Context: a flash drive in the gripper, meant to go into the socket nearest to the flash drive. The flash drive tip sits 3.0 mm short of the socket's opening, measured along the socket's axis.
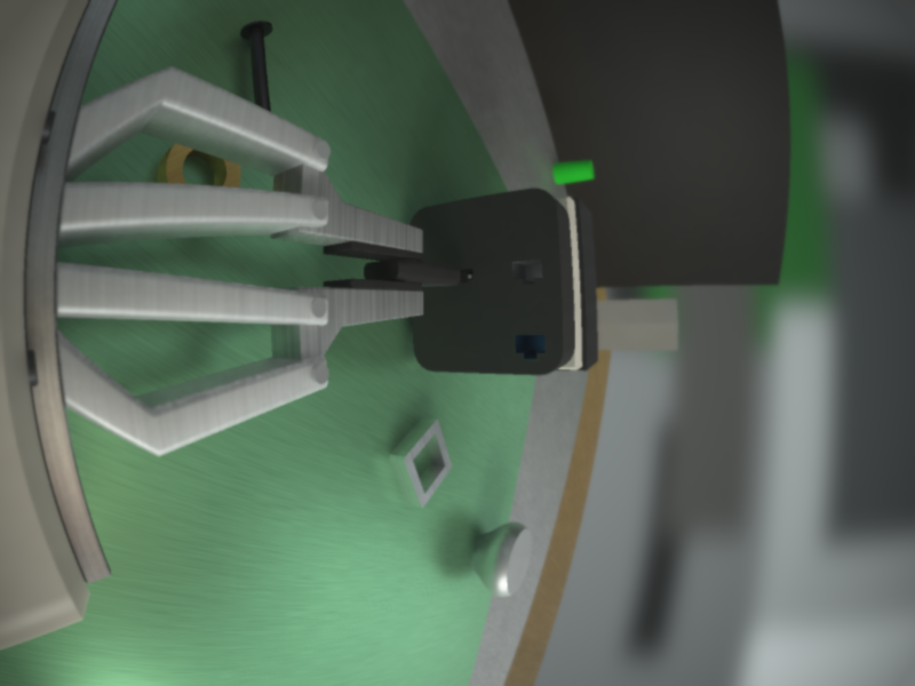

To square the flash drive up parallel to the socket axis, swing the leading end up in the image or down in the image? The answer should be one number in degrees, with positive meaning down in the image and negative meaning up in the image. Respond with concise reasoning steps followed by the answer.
Leading end at [455, 278]
30 mm back along its center line: [413, 273]
If it were straight, that would be at [413, 274]
The difference has a component of 0.4 px up in the image
At about 2.89 px/mm, that's 0.4 / 2.89 = 0.1 mm
Its rear end leans asin(0.1 / 30) = 0° that way
So: 0

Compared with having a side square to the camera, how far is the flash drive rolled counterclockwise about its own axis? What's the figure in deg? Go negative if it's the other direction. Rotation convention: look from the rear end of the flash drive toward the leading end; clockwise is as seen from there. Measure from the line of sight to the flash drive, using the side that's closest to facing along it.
8
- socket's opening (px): [459, 275]
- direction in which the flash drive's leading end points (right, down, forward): [0.47, -0.10, 0.88]
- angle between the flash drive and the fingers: 0 deg
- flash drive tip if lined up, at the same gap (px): [456, 274]
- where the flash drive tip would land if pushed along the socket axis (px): [459, 278]
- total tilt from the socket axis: 0 deg
